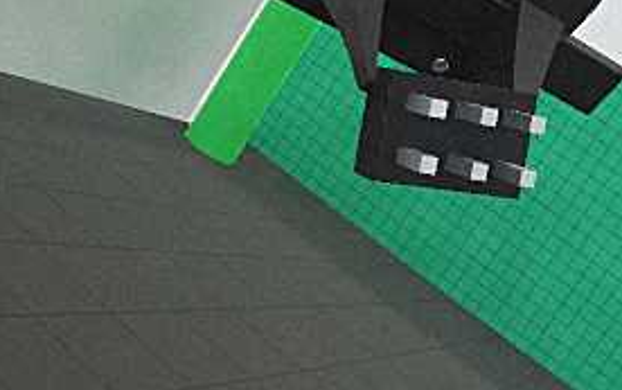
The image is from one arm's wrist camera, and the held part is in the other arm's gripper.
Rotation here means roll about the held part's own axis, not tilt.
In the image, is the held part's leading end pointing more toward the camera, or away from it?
toward

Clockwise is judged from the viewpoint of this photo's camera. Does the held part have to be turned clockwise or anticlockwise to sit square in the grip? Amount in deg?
17° clockwise
